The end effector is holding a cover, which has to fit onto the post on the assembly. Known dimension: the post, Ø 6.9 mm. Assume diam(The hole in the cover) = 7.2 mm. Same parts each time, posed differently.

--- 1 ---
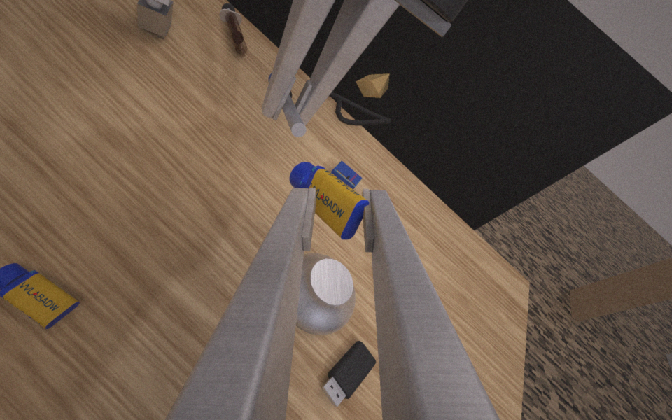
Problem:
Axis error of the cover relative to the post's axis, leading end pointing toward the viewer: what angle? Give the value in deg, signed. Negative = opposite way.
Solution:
5.7
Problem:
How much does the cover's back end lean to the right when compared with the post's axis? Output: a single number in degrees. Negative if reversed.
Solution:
18.9

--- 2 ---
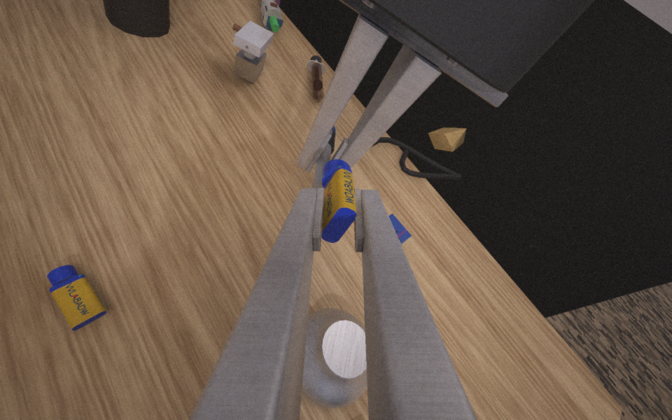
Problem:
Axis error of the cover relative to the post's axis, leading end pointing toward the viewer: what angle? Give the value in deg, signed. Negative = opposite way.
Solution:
5.5
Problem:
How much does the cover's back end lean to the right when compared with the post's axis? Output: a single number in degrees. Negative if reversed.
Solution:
2.4

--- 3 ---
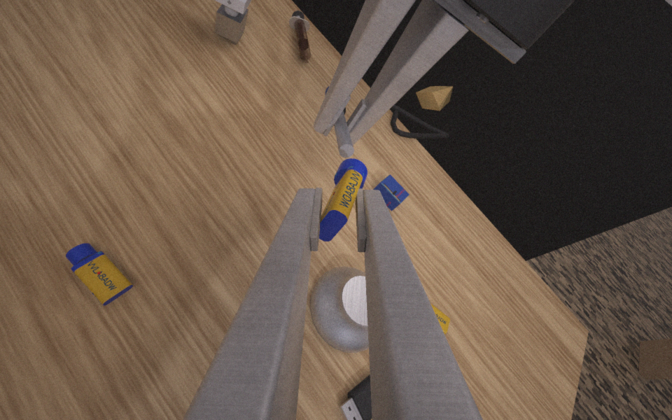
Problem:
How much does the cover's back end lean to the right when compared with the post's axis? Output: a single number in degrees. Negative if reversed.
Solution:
-19.8

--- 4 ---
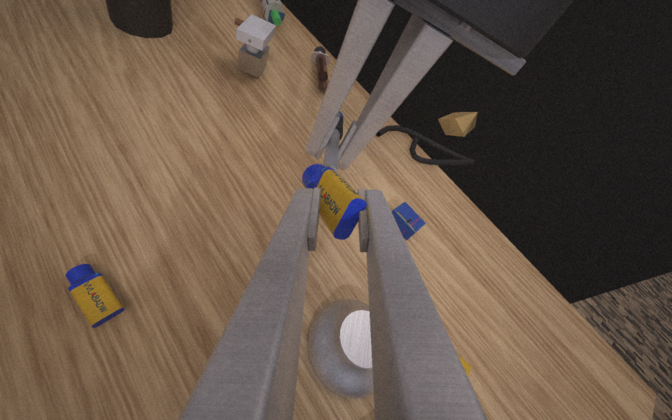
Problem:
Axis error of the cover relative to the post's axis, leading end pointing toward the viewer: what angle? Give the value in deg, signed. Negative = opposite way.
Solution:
-5.0
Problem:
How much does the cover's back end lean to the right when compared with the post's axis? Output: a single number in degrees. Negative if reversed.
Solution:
23.1

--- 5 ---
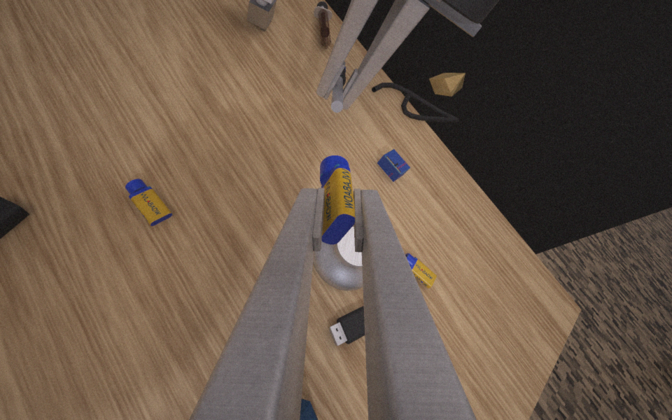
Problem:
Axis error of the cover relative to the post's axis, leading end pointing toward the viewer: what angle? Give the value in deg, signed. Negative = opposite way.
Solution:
5.3
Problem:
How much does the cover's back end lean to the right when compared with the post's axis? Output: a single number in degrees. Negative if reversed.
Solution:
3.6

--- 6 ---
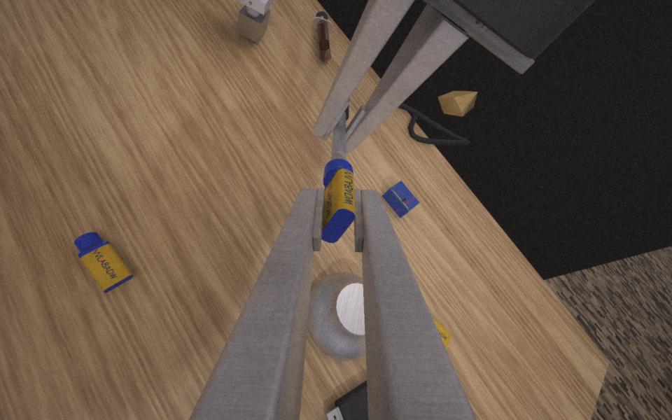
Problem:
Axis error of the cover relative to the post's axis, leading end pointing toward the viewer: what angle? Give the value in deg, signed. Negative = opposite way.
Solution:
0.0
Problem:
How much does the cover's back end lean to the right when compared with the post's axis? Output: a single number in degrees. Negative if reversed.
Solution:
0.0

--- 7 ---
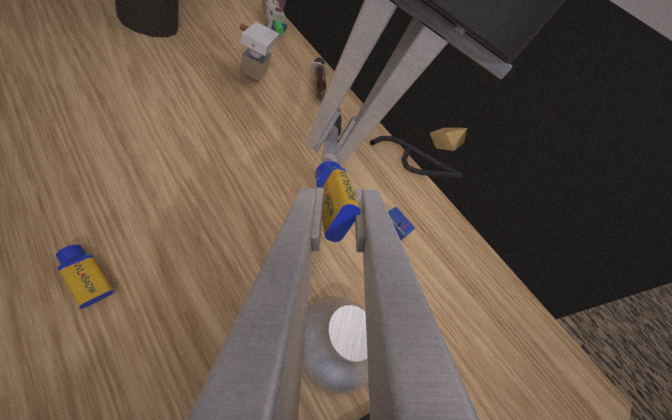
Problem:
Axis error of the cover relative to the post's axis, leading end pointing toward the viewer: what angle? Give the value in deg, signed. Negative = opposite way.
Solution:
4.1
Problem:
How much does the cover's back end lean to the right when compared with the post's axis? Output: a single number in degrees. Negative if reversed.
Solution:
9.7

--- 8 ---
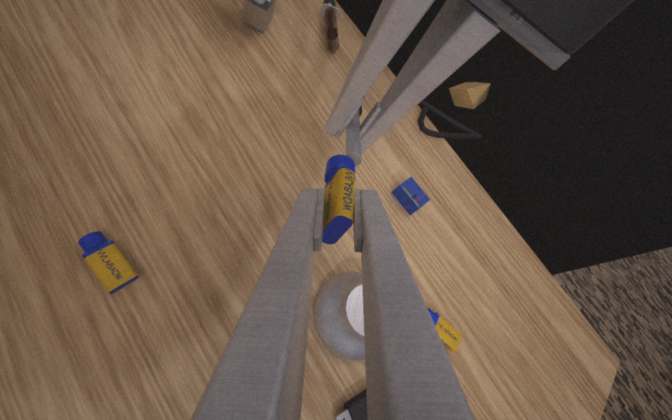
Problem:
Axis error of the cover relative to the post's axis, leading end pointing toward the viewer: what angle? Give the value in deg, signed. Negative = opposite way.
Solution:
5.4
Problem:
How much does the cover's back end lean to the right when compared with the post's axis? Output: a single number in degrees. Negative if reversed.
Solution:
-2.1
